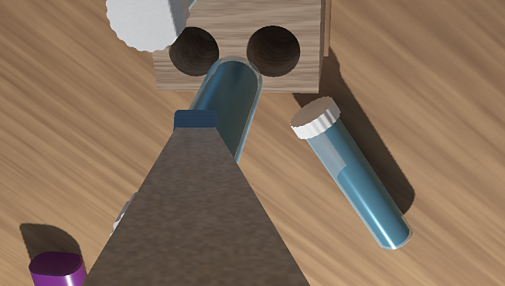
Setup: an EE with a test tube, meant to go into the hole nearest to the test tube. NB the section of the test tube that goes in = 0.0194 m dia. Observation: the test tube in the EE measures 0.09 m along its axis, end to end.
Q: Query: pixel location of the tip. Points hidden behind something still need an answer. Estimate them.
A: [235, 81]
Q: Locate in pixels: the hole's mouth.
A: [272, 51]
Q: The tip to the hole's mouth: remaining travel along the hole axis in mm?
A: 30 mm
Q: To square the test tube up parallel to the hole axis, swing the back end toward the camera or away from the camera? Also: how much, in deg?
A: 0 degrees
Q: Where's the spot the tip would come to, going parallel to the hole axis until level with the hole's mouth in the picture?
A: [248, 49]
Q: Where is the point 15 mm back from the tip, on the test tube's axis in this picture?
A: [226, 100]
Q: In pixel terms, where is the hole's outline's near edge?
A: [282, 27]
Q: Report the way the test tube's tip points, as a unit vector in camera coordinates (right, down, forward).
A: [0.23, -0.55, 0.80]
